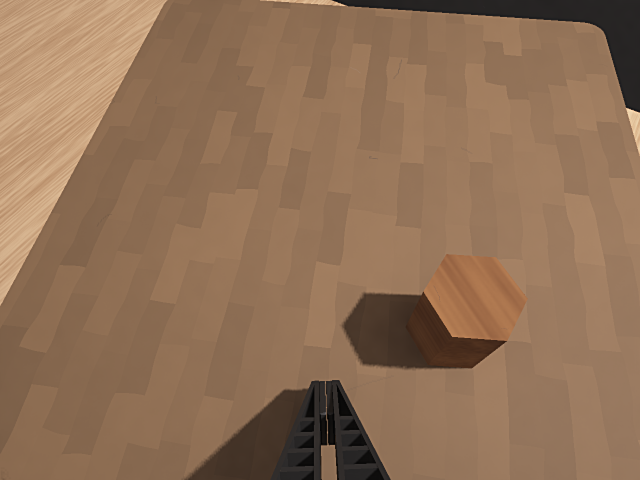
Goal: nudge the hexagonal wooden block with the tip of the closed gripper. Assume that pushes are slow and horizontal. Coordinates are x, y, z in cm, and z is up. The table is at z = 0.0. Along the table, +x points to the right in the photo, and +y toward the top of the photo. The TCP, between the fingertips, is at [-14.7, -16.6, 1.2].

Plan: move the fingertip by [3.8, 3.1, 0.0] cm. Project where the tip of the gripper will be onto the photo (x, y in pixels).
[419, 314]

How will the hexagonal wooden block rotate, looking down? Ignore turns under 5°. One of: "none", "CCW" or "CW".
CW
